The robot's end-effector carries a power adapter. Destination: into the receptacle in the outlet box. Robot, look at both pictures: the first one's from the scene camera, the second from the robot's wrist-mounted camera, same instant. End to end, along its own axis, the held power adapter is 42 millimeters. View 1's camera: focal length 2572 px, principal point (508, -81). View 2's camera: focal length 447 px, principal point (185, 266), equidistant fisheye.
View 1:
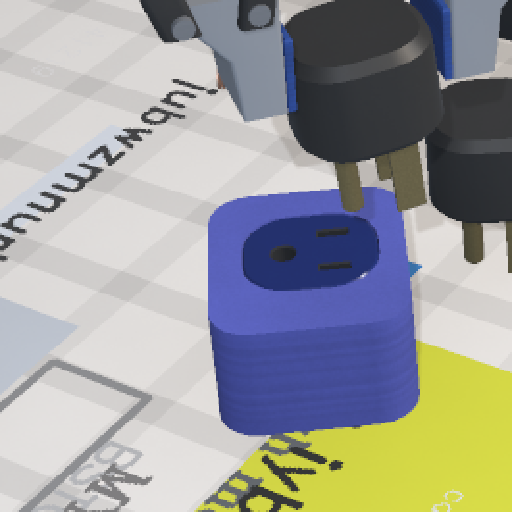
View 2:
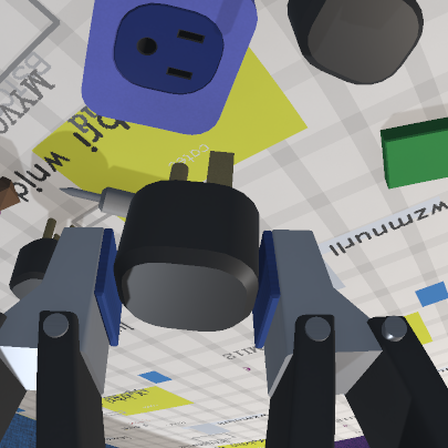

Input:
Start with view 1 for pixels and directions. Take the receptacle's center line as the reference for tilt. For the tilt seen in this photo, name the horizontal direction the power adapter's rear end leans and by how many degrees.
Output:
Left, 4°
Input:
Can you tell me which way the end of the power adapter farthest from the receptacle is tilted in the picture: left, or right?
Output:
Left
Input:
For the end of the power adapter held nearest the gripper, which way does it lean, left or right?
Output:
left
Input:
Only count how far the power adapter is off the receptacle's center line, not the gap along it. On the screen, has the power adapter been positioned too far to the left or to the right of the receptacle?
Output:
It has been positioned too far to the right.
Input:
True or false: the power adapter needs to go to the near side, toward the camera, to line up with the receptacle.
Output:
False
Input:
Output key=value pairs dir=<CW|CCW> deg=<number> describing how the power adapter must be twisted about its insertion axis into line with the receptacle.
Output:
dir=CW deg=15
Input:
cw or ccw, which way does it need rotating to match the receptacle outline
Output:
cw
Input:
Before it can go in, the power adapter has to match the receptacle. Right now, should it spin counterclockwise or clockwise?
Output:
clockwise
